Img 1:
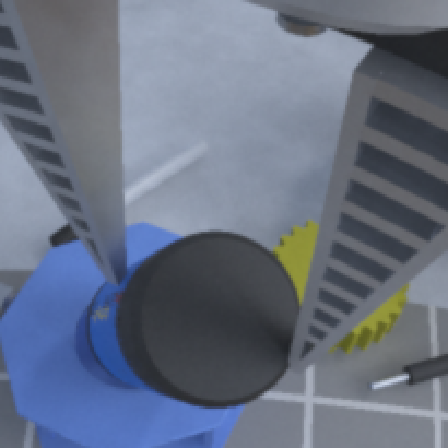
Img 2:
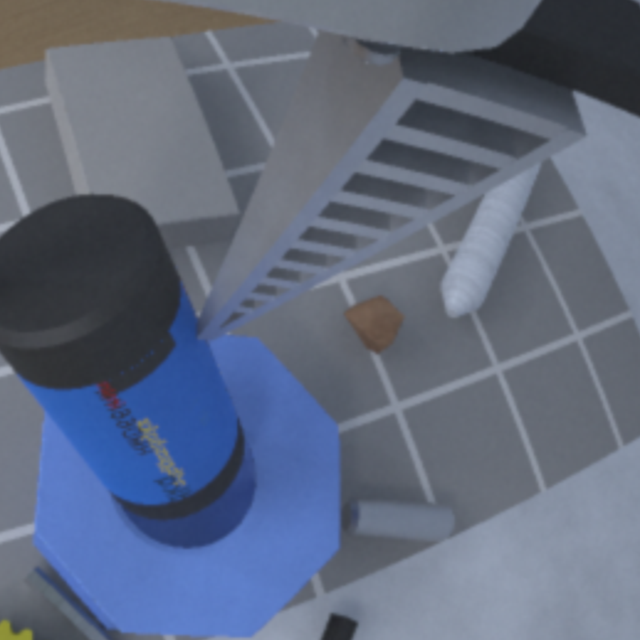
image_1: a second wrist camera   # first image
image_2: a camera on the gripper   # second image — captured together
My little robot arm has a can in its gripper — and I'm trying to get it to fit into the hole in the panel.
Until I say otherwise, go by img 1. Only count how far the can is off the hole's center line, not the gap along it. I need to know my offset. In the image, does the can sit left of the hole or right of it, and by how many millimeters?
Right of it, 4.0 mm

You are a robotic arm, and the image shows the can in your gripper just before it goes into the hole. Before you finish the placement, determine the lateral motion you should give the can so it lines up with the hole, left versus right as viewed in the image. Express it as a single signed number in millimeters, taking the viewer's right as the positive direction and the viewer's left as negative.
-4.0 mm

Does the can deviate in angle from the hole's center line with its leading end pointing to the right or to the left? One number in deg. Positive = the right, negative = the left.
-12

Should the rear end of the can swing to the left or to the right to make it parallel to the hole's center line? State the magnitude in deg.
left, 12°

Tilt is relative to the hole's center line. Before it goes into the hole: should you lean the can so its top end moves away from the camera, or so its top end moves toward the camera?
away

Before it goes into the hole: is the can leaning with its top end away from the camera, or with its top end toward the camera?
toward

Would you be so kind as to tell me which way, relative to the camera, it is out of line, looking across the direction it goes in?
Toward the camera

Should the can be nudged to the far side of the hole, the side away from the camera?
Yes
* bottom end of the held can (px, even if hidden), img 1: (144, 326)
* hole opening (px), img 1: (133, 332)
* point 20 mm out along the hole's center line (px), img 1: (128, 303)
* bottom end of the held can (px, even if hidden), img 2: (174, 455)
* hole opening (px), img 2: (187, 474)
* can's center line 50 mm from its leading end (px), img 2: (108, 342)
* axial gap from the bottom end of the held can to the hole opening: 13.0 mm
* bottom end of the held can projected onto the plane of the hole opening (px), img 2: (165, 465)
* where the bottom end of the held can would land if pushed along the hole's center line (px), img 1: (147, 344)

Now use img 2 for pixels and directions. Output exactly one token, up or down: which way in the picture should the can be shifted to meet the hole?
down
